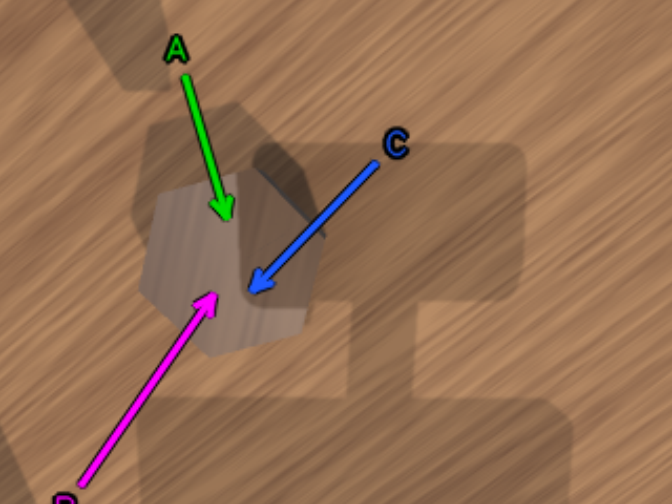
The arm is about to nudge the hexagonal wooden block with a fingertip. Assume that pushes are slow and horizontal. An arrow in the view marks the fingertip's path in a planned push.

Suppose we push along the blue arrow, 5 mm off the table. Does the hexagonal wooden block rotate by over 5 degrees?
Yes.
